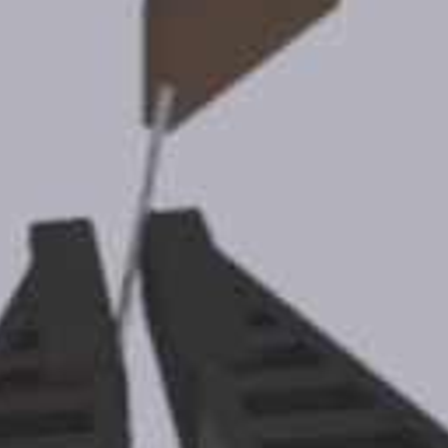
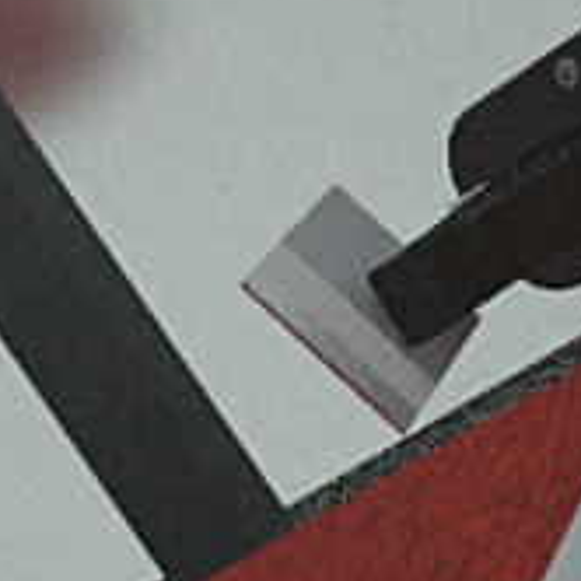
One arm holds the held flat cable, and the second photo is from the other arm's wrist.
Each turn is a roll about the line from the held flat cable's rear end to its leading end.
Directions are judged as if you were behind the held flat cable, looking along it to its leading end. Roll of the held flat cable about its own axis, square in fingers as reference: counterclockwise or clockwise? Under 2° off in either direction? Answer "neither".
Clockwise

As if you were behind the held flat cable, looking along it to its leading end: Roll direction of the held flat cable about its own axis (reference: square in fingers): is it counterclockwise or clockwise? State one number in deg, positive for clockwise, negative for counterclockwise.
+8
